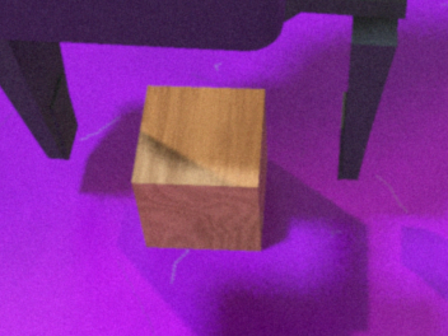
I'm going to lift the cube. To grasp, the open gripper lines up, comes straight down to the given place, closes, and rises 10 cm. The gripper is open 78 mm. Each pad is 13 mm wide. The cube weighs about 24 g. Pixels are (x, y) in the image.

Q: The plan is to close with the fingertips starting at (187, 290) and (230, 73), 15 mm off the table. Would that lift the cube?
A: Yes
